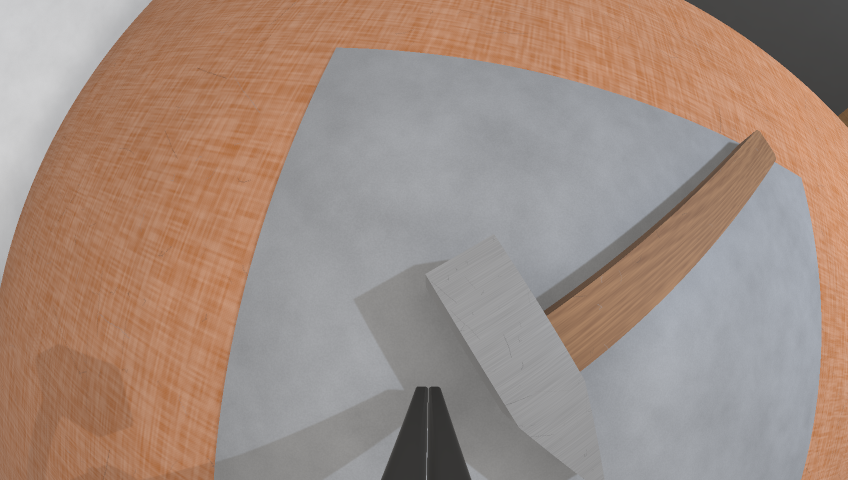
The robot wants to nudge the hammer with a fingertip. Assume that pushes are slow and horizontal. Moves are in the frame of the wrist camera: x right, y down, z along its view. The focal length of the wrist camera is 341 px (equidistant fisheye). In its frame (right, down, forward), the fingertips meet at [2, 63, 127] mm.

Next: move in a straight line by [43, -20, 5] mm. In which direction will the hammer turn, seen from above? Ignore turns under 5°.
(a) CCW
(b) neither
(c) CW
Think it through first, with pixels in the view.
The push goes from [428, 397] to [530, 344].
In the view, it goes mostly right.
The center of mass is at [548, 340].
The push's line passes through the center of mass.
Pushing right, through the center of mass, slides it with almost no turn.
Answer: b

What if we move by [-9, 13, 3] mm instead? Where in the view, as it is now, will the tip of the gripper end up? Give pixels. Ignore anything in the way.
[406, 420]
